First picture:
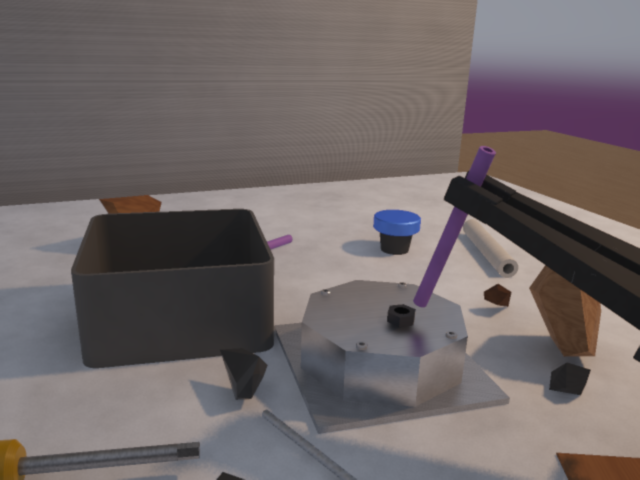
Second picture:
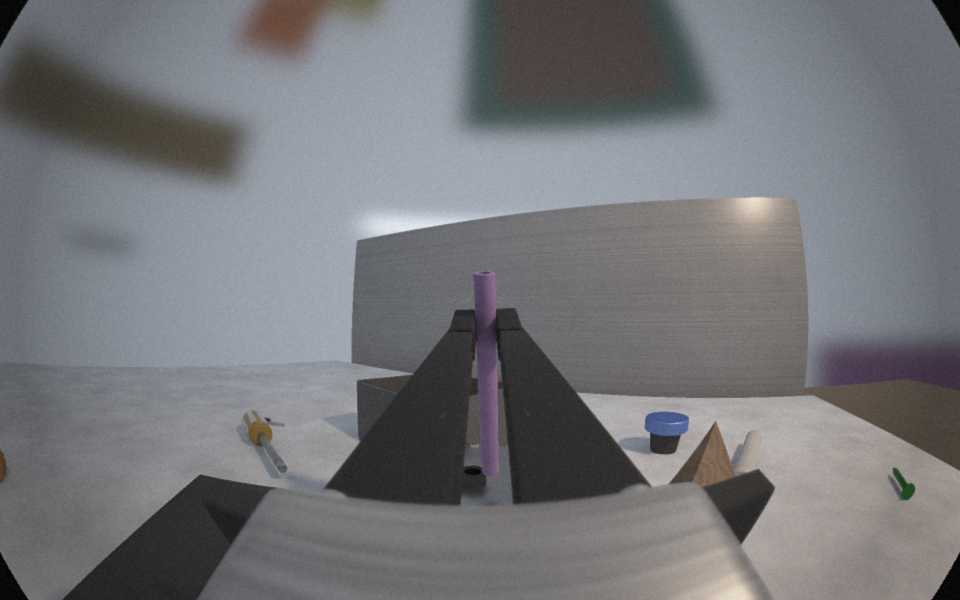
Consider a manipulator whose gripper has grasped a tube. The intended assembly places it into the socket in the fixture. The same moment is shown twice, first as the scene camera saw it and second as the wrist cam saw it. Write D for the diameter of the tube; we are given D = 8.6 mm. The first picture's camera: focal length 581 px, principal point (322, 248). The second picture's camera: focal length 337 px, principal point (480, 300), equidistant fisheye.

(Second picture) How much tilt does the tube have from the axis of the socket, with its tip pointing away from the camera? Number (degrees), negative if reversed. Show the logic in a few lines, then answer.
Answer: If it were straight, the tube would be seen about 65° from end-on
It's seen about 47° from end-on
Its rear end leans 65 - 47 = 18° towards the camera, so its tip points away from the camera
Final answer: +18

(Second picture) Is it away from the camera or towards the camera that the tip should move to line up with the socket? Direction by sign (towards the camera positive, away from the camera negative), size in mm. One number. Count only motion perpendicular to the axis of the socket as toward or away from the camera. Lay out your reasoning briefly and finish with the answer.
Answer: The second picture: tip at (490, 470), socket at (472, 471)
The first picture: tip at (420, 302), socket at (401, 310)
Let g be the gap along the axis, d the offset away from the second picture's camera, and s the offset to the right in the second picture
s ≈ 9.2 mm
In the second picture it looks 0.7 mm out along the axis: 0.9 g + 0.43 d - 0.01 s = 0.7
In the first picture it looks 10.3 mm across the axis (right is positive): -0.88 d + 0.48 s = 10.3
Solving: g = 4.1 mm, d = -6.7 mm
Final answer: -6.7

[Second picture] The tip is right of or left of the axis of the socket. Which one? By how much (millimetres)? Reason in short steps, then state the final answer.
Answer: Tip at (490, 470), socket at (472, 471)
Gap along the axis ≈ 4.1 mm
Pushed straight in, it lands at (490, 477)
Its miss has a component of 17.4 px right
Scale that way ≈ 1.89 px/mm
Offset = 17.4 / 1.89 = 9.2 mm
Final answer: Right, 9.2 mm

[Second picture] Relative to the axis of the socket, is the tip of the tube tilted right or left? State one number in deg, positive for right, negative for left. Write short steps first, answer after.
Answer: Tip at (490, 470)
50 mm back along its center line: (487, 388)
If it were straight, that would be at (493, 378)
The difference has a component of 5.8 px left
At about 2.13 px/mm, that's 5.8 / 2.13 = 2.7 mm
Its rear end leans asin(2.7 / 50) = 3° that way, so its tip points right
Final answer: +3
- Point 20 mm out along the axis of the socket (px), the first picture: (404, 279)
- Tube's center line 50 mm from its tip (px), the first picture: (450, 234)
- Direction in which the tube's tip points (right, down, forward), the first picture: [-0.24, 0.80, 0.55]
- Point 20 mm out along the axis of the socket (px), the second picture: (473, 438)
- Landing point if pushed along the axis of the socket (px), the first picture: (419, 308)

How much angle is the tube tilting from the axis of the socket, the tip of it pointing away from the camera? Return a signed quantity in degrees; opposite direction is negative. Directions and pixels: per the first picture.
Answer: +11

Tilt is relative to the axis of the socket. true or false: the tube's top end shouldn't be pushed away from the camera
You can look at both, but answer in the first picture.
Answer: false
